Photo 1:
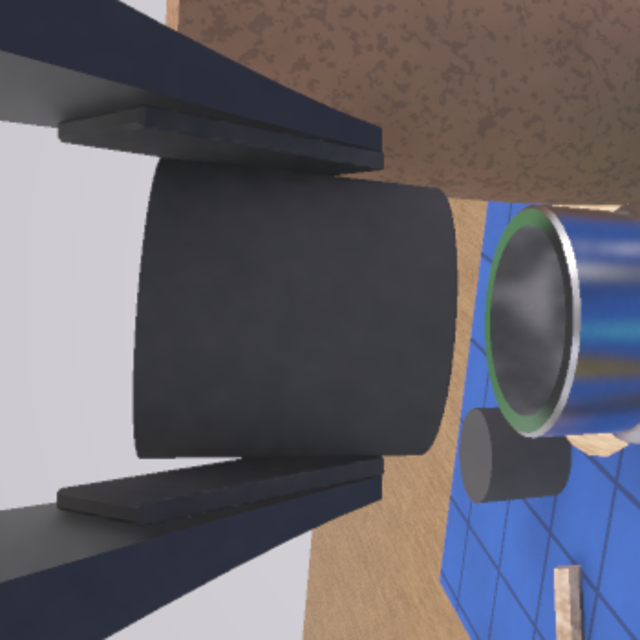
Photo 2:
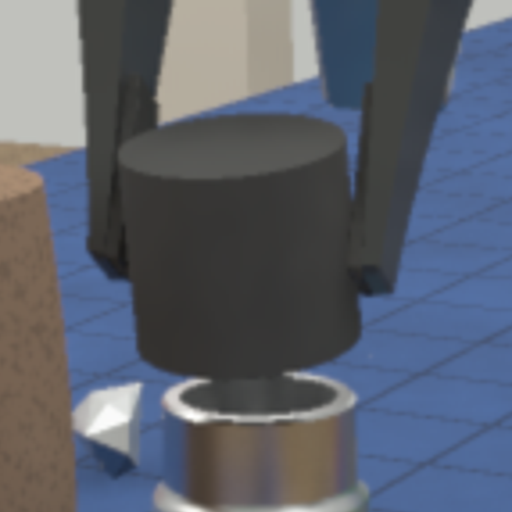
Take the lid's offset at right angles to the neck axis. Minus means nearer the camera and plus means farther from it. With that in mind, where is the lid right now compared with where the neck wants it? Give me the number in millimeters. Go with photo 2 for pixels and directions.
-6.9 mm
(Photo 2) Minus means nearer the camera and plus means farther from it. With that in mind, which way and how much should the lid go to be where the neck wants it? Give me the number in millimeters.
+6.9 mm
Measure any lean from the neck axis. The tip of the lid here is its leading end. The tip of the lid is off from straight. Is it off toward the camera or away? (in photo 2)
away
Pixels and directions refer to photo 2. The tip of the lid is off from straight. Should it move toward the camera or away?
toward
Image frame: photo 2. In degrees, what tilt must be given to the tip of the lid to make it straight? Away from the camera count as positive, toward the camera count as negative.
-6°
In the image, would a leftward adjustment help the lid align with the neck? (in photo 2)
No
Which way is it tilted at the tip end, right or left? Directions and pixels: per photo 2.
right
